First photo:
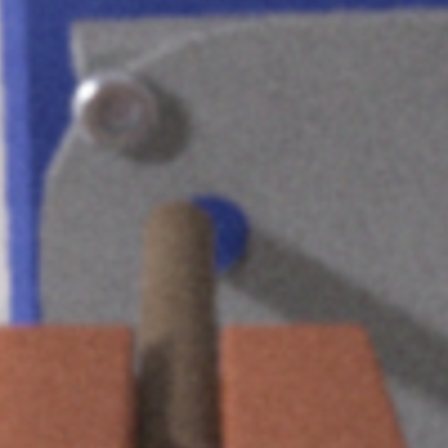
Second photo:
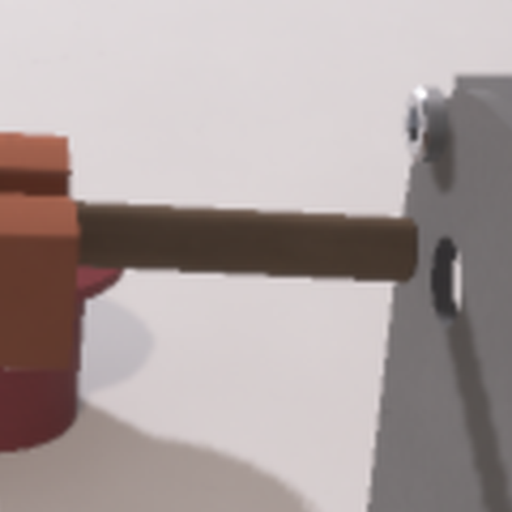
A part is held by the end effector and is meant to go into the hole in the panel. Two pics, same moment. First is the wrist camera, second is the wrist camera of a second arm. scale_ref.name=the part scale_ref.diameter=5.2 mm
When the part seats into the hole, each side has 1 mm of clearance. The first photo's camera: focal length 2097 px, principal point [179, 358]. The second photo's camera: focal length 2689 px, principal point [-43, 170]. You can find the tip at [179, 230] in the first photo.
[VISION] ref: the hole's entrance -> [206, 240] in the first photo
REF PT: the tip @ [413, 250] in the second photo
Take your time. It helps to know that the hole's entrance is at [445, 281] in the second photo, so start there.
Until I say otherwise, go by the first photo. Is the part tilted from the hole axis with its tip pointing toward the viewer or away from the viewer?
Away
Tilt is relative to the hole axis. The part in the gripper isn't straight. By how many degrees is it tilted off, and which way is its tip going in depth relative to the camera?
3°, tip away from the camera
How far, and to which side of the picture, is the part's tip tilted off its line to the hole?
7° to the right
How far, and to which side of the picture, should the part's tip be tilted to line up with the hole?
7° to the left
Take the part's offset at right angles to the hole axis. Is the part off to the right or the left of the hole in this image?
The left
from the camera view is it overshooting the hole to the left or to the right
to the left
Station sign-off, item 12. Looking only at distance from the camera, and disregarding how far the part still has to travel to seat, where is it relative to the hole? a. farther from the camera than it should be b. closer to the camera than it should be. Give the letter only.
b
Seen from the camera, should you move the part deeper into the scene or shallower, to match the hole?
Deeper
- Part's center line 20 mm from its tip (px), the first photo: [179, 341]
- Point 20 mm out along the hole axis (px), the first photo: [250, 349]
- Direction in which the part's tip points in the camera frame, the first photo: [0.00, -0.41, 0.91]
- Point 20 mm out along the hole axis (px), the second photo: [195, 282]
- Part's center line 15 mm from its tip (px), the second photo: [223, 241]
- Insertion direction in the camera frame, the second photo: [0.99, 0.00, 0.14]
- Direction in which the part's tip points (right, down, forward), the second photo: [1.00, 0.05, 0.02]
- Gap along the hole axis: 0.21 cm
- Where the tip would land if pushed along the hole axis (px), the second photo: [439, 250]
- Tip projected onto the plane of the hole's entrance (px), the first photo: [175, 220]
